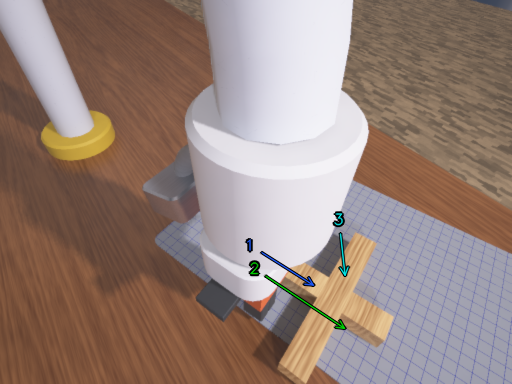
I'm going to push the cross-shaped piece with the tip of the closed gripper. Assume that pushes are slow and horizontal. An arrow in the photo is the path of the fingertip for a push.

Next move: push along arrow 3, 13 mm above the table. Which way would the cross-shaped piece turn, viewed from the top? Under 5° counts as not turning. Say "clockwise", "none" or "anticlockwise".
clockwise

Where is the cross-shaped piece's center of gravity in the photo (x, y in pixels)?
[332, 299]
